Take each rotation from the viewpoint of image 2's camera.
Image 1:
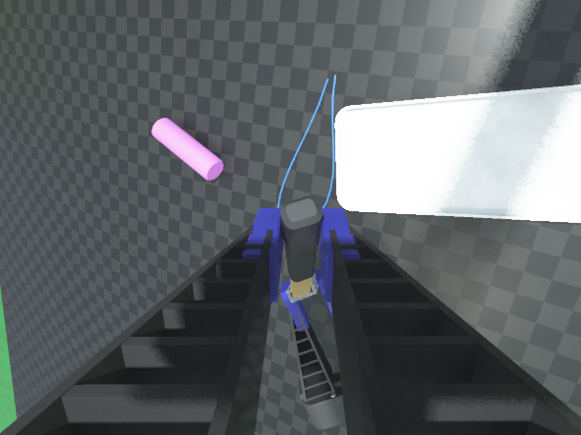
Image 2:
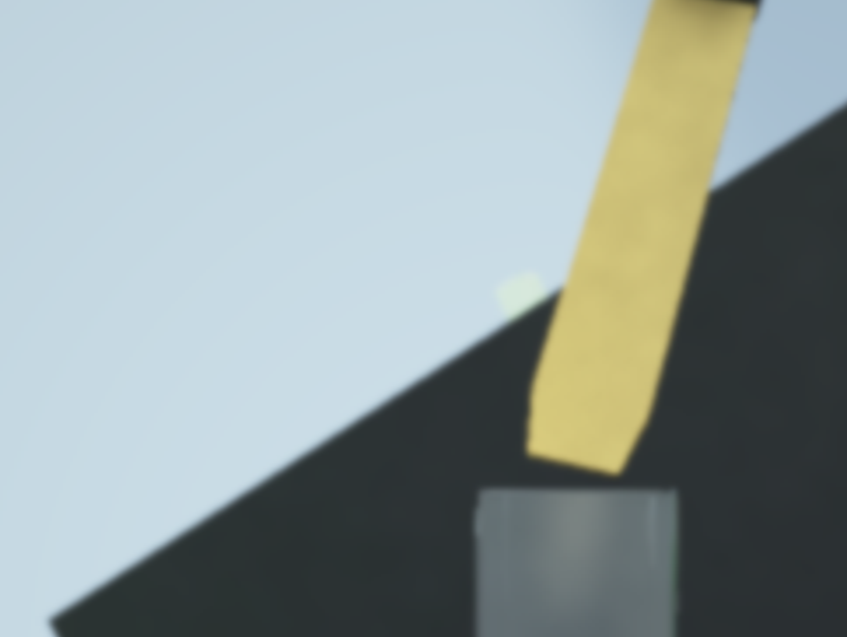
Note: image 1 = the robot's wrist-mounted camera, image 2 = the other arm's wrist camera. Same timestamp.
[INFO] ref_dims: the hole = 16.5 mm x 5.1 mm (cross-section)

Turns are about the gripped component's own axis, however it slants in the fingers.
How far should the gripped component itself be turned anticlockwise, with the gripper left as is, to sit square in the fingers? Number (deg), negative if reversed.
19
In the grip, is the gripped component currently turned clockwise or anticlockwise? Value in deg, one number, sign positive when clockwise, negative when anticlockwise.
19
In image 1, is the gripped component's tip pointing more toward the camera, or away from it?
Away
